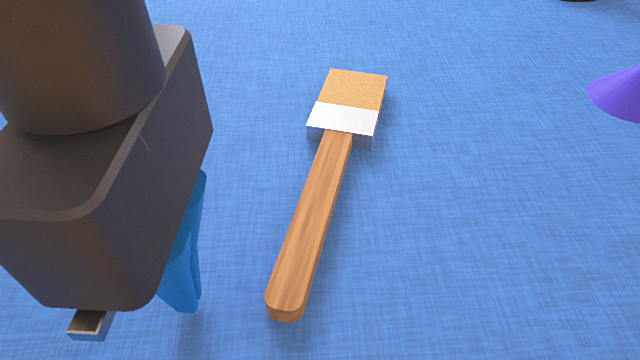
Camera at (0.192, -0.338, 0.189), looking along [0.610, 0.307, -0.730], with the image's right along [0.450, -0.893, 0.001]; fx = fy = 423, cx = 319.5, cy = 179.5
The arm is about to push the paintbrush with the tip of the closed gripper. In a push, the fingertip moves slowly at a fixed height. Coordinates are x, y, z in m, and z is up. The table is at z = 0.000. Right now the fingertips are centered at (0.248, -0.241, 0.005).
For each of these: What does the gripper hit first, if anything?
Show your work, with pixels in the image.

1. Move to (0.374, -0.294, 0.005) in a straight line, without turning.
Path of the gripper's tip: (189, 301) to (389, 168)
Height above the table: 0.005 m to 0.005 m
After 0.049 m, a finger hits the paintbrush at (284, 229).
Answer: The paintbrush
